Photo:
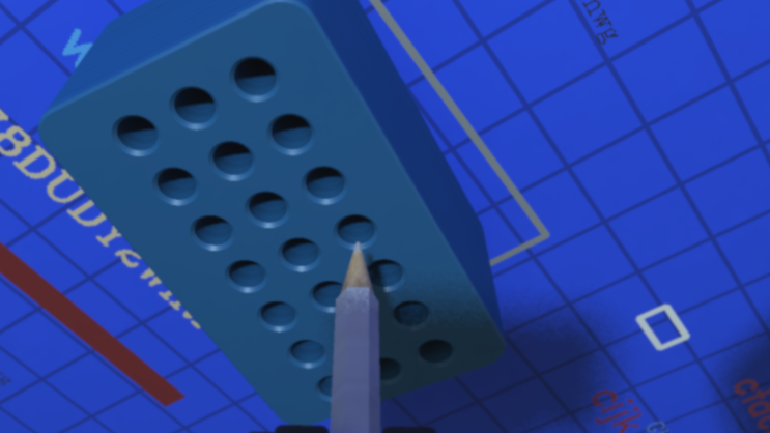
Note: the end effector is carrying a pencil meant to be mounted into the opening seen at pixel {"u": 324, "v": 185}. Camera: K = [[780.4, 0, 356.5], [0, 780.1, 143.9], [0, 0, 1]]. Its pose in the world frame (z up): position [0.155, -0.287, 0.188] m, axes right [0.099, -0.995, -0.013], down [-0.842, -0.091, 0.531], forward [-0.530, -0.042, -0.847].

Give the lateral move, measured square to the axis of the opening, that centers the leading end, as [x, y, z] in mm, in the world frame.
[3.3, 7.8, 0.0]
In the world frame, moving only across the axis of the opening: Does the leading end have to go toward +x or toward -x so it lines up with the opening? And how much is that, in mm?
3 mm +x
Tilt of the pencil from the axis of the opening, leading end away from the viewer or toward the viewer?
toward
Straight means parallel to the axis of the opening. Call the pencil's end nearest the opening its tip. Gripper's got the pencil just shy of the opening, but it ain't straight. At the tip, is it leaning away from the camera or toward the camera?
Toward
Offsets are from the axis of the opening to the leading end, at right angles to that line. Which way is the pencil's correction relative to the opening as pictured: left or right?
Left
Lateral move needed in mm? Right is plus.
-8 mm
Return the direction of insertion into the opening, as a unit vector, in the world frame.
[0.00, 0.00, -1.00]
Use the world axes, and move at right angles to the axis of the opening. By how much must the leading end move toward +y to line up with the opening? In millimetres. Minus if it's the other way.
8
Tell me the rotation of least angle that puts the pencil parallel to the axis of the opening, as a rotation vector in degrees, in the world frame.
[0, 3, 0]
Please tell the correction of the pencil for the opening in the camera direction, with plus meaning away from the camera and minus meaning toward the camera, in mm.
-4 mm
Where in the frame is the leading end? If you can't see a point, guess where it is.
(358, 243)
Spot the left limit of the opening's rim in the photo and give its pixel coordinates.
(305, 184)
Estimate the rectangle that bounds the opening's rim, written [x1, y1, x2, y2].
[305, 169, 344, 201]
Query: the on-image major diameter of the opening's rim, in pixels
39
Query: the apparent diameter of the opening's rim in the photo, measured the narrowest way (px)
32
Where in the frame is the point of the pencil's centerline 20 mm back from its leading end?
(356, 316)
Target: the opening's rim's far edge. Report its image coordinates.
(324, 201)
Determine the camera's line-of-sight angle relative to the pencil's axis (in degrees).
42
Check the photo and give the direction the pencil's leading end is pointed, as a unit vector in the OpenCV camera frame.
[0.01, -0.57, 0.82]
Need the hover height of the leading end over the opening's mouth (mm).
15
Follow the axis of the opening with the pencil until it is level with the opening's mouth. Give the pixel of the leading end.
(358, 200)
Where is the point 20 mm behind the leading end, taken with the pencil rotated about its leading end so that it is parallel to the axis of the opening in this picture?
(356, 312)
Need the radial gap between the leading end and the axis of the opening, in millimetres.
9
